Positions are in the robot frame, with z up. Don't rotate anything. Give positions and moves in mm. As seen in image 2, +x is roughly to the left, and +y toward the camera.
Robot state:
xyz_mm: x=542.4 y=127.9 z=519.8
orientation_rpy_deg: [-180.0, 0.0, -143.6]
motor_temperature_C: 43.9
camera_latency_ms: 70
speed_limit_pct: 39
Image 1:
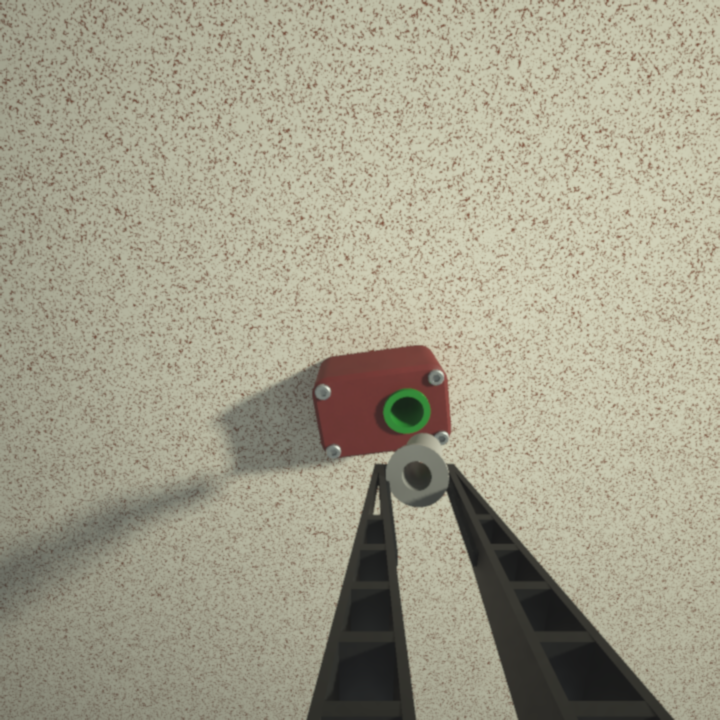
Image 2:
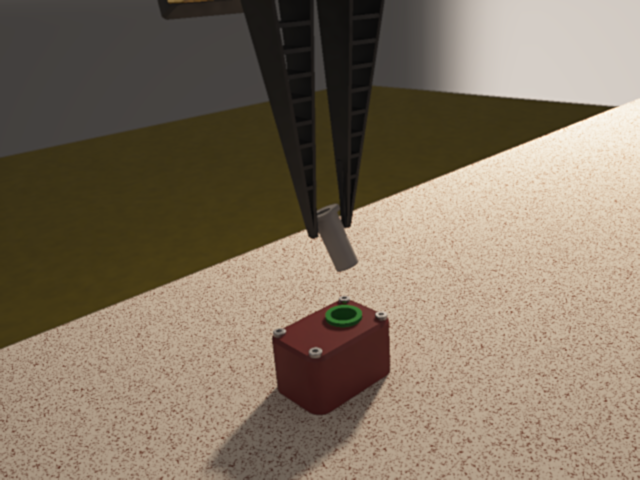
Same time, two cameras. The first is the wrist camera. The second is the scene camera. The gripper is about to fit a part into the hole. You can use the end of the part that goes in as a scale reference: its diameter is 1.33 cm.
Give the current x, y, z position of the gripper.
x=542.4 y=127.9 z=519.8
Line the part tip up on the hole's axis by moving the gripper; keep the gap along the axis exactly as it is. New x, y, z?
x=546.0 y=127.8 z=519.8
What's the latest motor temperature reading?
43.9 C
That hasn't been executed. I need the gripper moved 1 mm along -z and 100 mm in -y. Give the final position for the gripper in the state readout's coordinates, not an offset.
x=542.4 y=27.9 z=518.8
